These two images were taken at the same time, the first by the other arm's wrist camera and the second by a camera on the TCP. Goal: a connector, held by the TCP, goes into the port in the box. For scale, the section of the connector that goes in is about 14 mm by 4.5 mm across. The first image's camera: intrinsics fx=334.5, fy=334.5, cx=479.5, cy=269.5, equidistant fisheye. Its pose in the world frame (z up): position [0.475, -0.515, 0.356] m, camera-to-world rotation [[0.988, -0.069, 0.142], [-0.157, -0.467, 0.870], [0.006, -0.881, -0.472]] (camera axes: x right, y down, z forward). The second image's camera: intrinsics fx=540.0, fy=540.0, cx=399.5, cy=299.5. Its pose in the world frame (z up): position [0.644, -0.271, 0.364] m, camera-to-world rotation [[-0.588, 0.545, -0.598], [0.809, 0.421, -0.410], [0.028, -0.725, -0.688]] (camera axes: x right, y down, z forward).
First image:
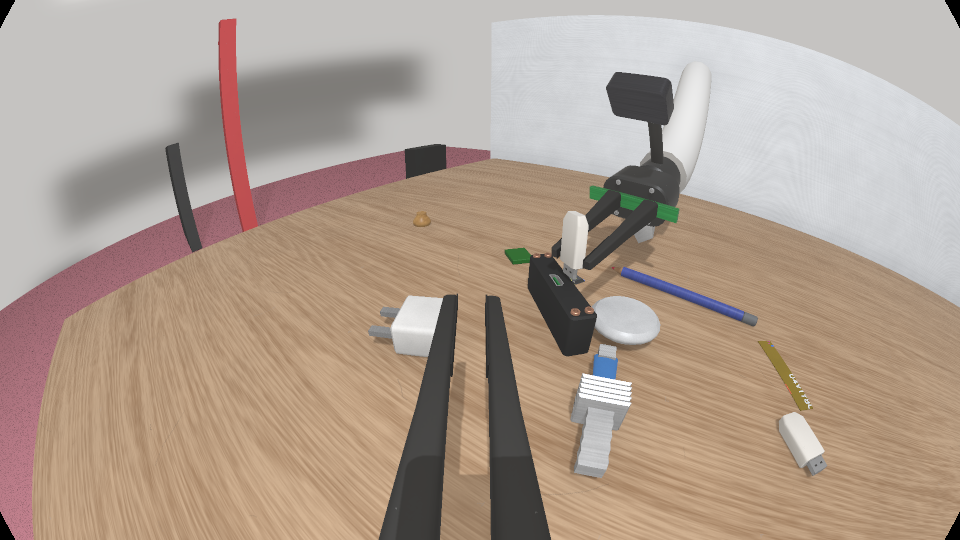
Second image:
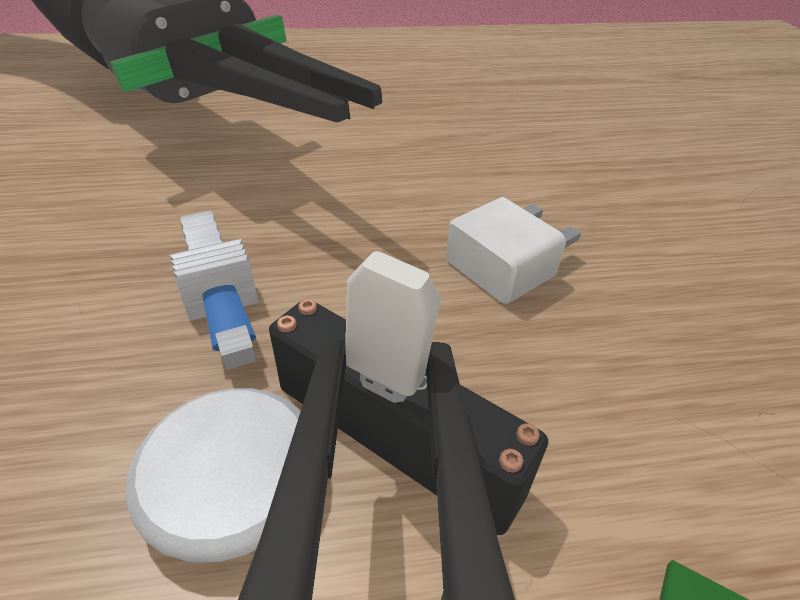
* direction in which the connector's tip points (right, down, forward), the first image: [0.01, 0.91, 0.40]
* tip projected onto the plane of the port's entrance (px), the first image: [569, 279]
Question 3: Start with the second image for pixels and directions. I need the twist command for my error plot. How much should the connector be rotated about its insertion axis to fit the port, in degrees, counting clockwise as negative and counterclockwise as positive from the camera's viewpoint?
-8°
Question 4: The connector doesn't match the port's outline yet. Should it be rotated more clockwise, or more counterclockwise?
It should be rotated more clockwise.
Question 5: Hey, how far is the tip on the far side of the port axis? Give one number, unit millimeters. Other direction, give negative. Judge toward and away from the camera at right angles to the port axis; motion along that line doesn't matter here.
-7.9
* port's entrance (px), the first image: [556, 279]
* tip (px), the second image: [382, 389]
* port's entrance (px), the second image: [403, 373]
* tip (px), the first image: [570, 275]
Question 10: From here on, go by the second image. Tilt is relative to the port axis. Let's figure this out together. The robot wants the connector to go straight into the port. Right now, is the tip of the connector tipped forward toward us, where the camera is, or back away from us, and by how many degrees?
Back away from us, 3 degrees.
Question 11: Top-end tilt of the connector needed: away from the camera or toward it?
The top end needs tilting 3° away from the camera.
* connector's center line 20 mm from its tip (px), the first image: [573, 249]
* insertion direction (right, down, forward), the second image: [-0.03, 0.72, 0.69]
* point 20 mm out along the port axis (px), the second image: [406, 326]
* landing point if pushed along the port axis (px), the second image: [382, 395]
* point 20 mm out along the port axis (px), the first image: [560, 254]
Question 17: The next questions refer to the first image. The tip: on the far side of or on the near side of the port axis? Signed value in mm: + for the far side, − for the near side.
4.0
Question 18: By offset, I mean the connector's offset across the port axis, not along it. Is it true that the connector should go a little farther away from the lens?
No
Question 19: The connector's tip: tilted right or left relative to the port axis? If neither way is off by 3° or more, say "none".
none
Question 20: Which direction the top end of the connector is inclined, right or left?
It is inclined to the left.
